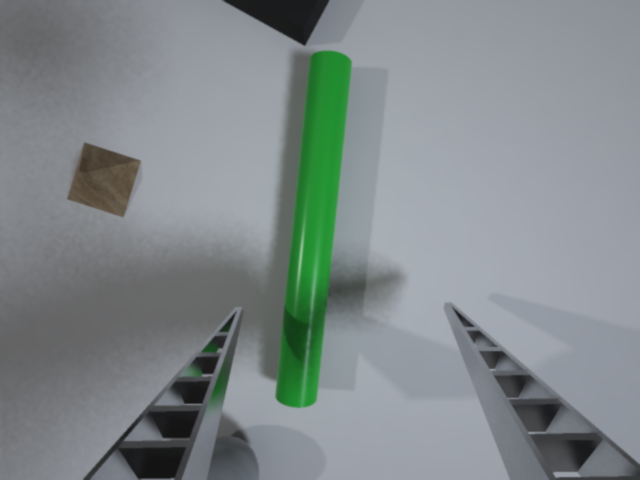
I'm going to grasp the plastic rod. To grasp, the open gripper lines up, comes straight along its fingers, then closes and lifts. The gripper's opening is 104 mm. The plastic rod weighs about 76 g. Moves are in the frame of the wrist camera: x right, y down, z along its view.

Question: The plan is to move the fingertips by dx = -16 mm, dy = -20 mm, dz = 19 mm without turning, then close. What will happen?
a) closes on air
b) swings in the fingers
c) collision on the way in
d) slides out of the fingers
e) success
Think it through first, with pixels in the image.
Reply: Open fingertips: [222, 267] and [403, 263]
Their height above the table: 9 mm
Way in: clear.
The fingers overlap it by 19 mm from their tips.
Width at the pads: 24 mm
Once gripped, the pads press on it about 5° from head-on.
Weight: about 76 g
Center of mass: [313, 231]
The pads can hold that.
Answer: e
